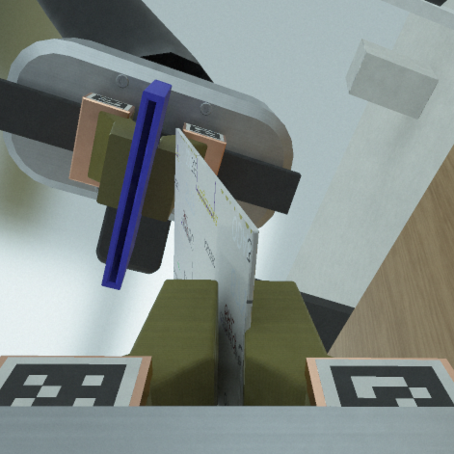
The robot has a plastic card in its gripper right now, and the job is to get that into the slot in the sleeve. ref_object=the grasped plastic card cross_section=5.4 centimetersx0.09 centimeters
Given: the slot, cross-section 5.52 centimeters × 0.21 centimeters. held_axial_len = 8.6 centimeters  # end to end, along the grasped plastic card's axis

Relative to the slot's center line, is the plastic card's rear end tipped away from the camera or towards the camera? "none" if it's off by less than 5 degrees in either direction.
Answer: none
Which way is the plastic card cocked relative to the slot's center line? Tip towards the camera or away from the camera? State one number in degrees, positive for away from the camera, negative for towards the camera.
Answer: +3
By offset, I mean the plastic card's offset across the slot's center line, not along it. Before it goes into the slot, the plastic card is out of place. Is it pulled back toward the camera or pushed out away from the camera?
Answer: Pushed out
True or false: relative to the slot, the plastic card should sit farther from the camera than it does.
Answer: False
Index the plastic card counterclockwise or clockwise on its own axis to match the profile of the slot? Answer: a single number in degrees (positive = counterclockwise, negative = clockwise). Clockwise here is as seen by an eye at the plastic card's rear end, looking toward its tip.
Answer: -13
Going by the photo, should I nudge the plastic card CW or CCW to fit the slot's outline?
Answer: Nudge it 13° CW.
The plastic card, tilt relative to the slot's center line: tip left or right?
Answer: left
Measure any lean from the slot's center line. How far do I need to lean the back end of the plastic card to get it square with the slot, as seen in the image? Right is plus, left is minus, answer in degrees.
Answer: -9°
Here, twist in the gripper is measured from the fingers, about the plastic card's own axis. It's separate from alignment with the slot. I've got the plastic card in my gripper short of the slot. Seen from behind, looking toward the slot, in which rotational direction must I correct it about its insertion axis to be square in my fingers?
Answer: Counter-clockwise
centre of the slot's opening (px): (130, 198)
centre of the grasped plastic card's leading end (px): (175, 224)
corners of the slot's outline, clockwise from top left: (148, 101), (156, 103), (115, 282), (108, 281)
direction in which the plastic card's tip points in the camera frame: [-0.26, -0.45, 0.86]
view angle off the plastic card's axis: 19 degrees
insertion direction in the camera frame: [-0.10, -0.46, 0.88]
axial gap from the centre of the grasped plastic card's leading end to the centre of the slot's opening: 2 mm
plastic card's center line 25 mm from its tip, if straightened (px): (171, 256)
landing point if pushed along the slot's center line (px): (176, 222)
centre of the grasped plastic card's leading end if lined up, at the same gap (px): (129, 200)
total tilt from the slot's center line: 9 degrees
